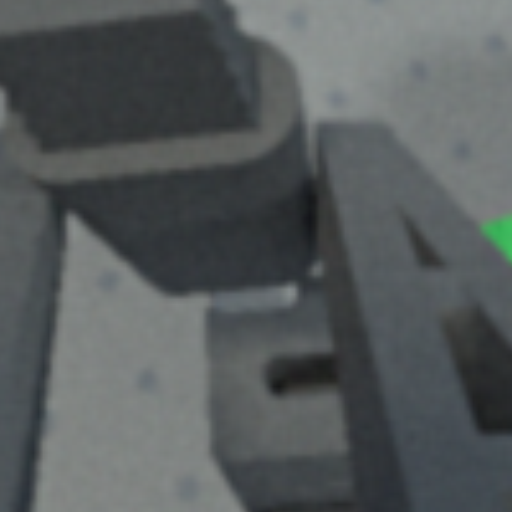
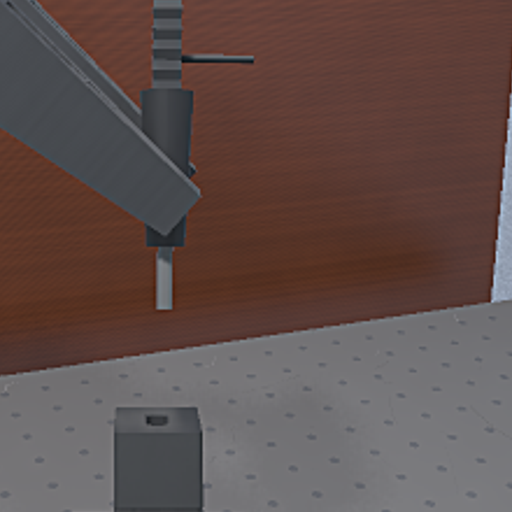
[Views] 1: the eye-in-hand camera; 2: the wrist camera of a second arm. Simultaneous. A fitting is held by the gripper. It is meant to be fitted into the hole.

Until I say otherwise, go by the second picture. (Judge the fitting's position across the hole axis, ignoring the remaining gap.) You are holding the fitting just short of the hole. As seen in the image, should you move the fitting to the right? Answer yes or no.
No

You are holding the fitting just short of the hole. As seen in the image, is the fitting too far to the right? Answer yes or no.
Yes

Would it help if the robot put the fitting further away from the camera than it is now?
No

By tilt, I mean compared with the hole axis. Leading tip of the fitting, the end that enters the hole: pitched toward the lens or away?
Toward the lens
